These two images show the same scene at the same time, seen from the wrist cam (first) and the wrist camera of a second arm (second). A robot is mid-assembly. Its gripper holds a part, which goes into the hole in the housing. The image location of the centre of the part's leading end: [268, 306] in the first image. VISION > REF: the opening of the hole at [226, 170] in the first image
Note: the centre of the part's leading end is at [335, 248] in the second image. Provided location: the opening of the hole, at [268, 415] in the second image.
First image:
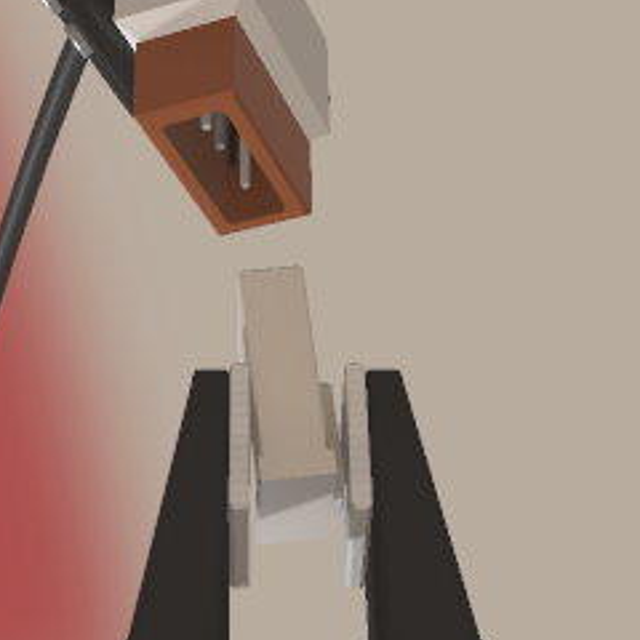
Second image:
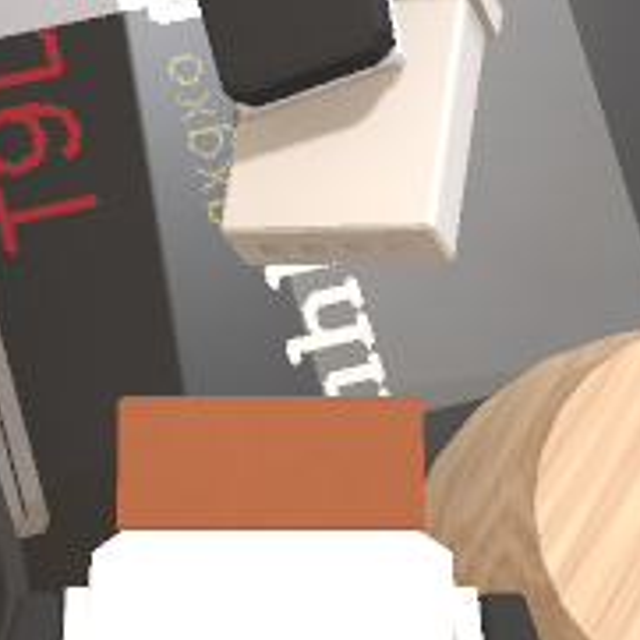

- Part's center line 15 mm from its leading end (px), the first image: [289, 467]
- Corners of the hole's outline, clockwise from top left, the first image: [159, 126], [223, 109], [288, 210], [228, 225]
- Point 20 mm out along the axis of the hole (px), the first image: [225, 363]
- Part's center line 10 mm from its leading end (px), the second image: [356, 112]
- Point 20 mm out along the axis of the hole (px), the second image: [266, 123]
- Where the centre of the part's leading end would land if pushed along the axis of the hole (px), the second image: [337, 424]
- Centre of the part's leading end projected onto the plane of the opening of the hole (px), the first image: [267, 193]
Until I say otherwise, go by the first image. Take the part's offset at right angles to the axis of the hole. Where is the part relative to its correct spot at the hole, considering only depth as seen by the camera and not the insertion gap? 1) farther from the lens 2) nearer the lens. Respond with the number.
1
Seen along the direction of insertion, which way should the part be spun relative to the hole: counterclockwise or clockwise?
It should be spun counterclockwise.
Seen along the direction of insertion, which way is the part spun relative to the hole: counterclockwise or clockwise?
It's spun clockwise.
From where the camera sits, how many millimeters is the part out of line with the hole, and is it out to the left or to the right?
4 mm, to the right
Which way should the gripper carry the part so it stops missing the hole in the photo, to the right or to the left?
It should carry it to the left.
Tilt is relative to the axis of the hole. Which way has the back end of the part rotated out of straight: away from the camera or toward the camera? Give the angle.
Away from the camera, 7°
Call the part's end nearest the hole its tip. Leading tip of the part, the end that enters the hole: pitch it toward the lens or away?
Away
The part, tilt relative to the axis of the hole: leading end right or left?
Left
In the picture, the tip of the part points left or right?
left
